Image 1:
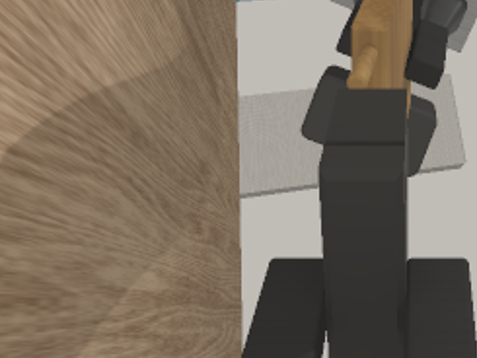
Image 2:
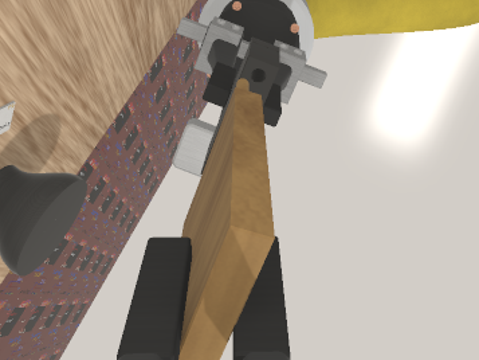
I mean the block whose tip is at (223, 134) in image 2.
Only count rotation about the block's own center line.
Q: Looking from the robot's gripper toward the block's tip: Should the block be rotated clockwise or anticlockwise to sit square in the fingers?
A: anticlockwise
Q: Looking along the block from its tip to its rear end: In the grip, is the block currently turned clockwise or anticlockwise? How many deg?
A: 20.3° anticlockwise
